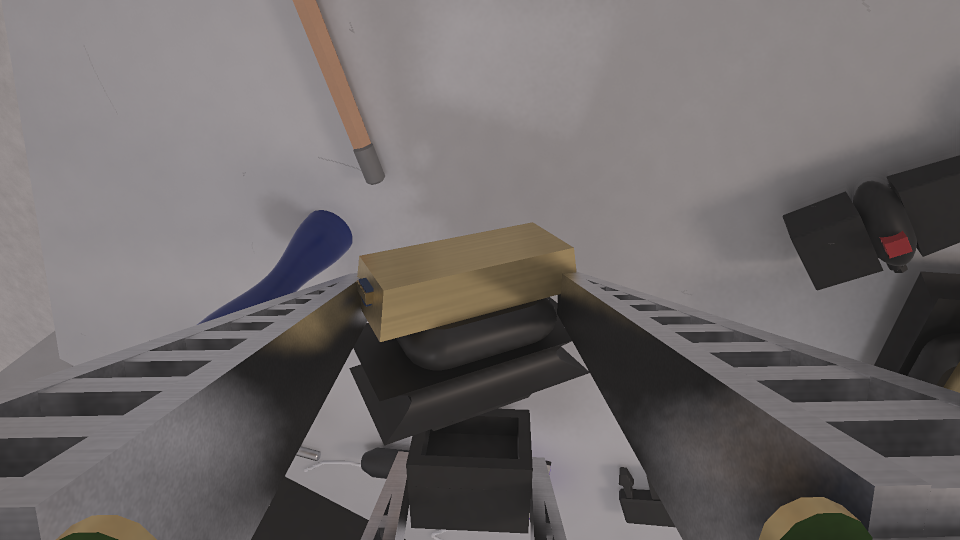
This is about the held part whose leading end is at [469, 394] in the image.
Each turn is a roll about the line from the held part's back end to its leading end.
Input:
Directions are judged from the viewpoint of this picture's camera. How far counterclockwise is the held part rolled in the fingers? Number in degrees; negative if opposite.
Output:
25
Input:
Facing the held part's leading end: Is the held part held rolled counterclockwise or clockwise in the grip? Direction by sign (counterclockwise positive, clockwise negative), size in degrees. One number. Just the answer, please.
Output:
-25
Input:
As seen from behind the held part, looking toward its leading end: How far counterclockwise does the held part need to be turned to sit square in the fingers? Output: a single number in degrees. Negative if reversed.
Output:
-25
